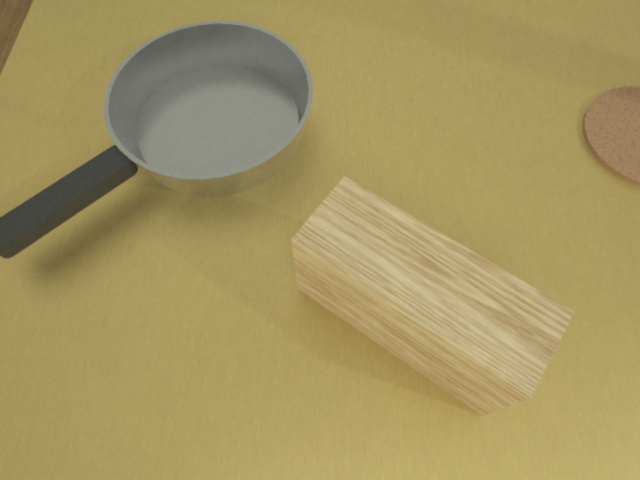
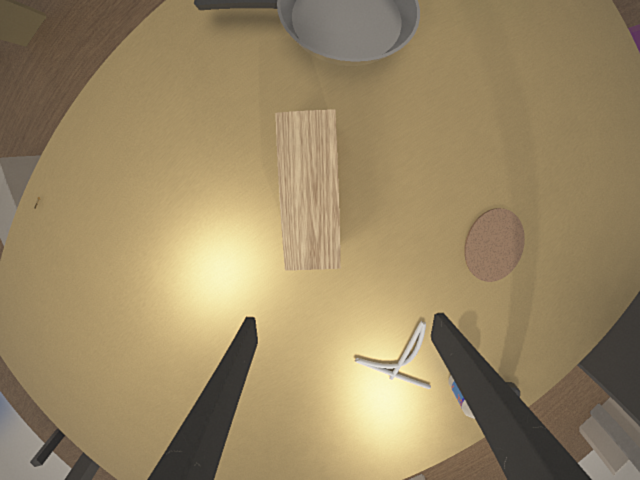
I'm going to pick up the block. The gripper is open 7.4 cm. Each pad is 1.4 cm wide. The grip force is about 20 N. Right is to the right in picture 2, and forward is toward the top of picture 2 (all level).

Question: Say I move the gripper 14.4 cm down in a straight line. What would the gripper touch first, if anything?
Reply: Nothing
